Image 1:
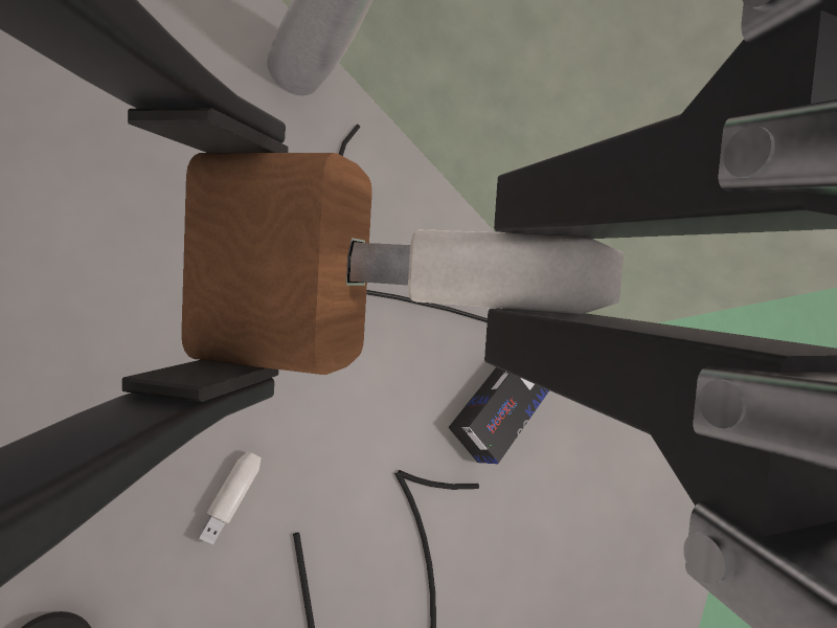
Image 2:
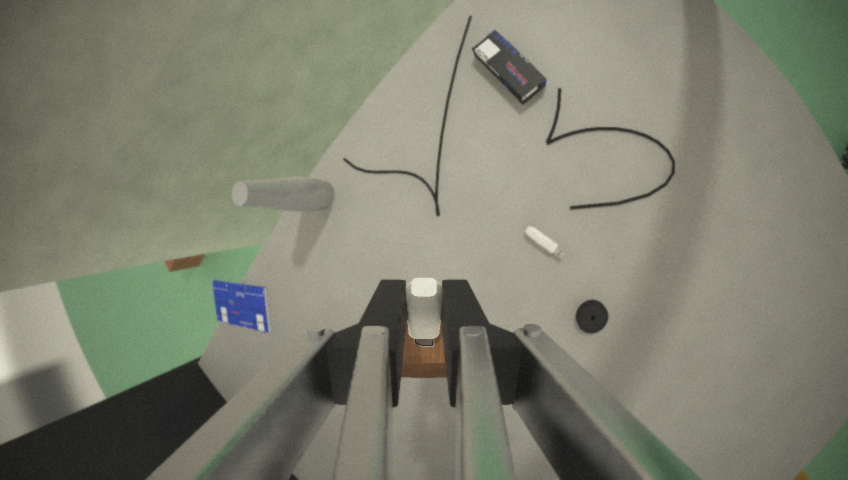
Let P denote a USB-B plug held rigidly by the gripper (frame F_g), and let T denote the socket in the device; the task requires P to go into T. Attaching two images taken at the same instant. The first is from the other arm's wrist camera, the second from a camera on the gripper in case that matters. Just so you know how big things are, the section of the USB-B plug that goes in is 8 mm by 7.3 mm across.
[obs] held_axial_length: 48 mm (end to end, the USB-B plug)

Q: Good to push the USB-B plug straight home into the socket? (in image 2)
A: Yes. It's lined up and straight, so guide it straight in.
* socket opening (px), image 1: (357, 262)
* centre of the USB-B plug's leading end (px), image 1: (357, 262)
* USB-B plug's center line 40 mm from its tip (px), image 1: (571, 275)
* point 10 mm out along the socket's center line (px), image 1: (406, 265)
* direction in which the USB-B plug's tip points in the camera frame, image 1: [-0.96, -0.08, 0.27]
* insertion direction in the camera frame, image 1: [-0.96, -0.08, 0.27]
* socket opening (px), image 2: (423, 337)
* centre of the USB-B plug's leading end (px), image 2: (423, 337)
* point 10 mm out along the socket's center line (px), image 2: (423, 329)
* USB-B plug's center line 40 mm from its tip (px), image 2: (423, 297)
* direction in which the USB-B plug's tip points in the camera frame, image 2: [0.00, 0.60, 0.80]
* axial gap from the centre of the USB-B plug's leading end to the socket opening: 0.2 mm
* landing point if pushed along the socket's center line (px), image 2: (423, 337)
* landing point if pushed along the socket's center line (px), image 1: (357, 262)
